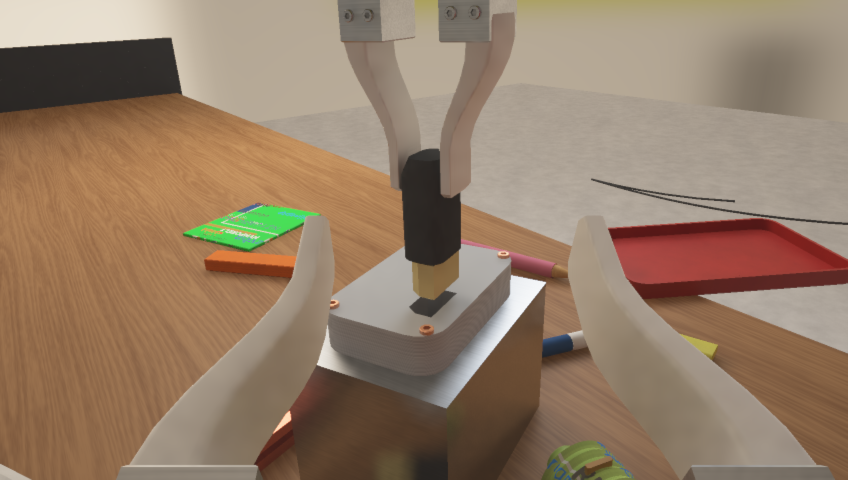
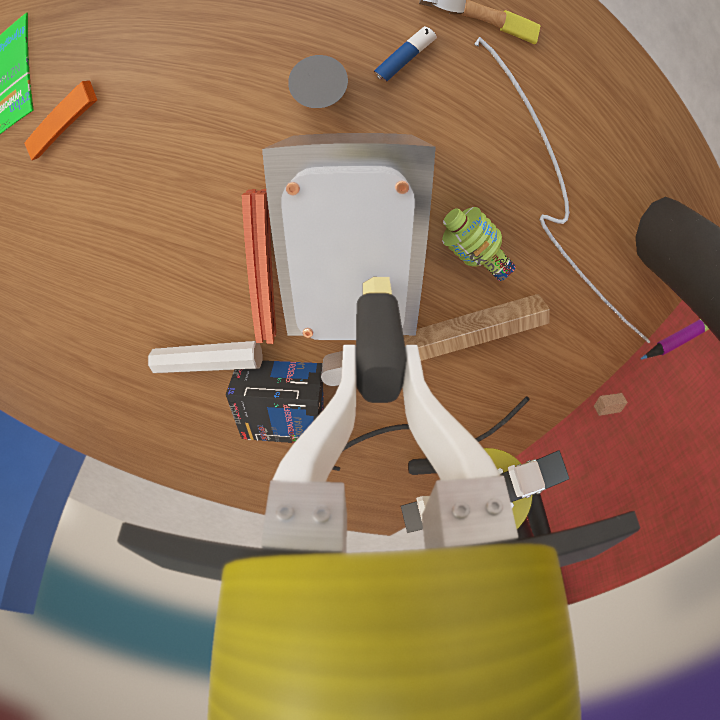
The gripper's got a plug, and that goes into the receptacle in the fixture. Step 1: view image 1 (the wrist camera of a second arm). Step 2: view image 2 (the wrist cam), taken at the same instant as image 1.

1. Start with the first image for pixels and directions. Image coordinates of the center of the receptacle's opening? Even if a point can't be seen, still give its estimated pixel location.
(431, 301)
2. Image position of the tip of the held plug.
(434, 285)
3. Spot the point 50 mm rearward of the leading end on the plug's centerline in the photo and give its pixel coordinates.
(431, 164)
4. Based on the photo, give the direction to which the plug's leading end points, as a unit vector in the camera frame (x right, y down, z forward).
[0.04, 0.92, 0.39]
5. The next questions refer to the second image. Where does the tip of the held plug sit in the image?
(375, 297)
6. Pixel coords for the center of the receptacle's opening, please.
(375, 297)
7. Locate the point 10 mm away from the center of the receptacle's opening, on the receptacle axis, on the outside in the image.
(376, 309)
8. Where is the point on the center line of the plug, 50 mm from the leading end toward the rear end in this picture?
(380, 377)
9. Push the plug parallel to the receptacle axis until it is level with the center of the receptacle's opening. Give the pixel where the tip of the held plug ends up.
(375, 291)
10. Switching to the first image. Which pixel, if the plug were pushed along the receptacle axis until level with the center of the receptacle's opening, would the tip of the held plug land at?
(435, 298)
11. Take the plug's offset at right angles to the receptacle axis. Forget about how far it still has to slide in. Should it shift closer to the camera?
Yes
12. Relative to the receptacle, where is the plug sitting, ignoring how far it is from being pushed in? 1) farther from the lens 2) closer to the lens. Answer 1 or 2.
1
